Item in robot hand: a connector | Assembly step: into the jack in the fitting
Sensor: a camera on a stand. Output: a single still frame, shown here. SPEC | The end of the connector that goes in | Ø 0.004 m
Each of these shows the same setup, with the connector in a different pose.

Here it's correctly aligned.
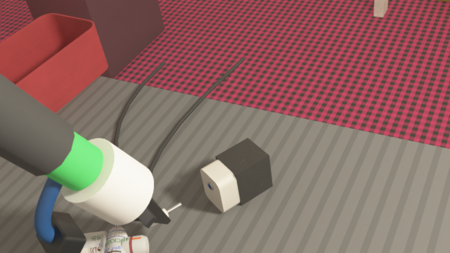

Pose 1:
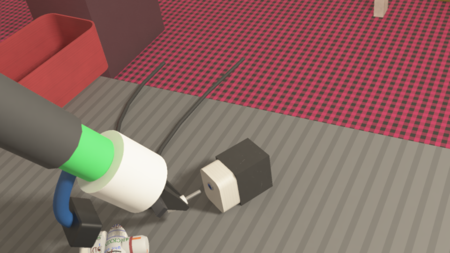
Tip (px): [200, 190]
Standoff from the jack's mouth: 10.8 mm

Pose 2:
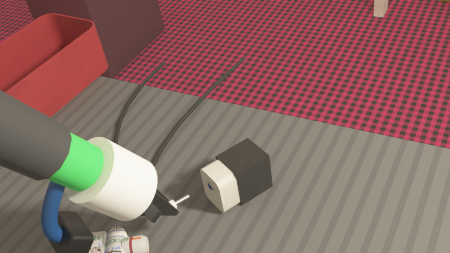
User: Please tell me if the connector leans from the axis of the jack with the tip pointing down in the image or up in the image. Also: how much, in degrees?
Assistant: Down, 1.0°
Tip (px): [189, 195]
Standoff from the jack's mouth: 24.8 mm
